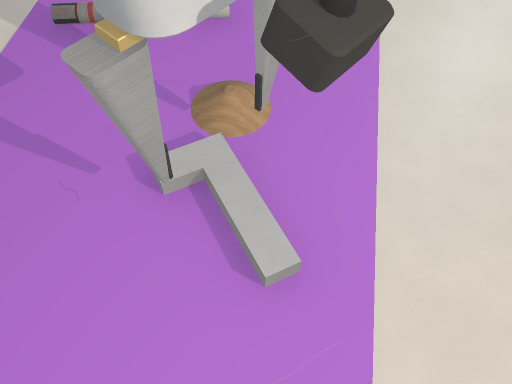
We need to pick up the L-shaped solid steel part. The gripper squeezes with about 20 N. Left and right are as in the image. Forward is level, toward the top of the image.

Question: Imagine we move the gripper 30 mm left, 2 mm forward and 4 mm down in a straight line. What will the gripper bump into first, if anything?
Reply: Nothing
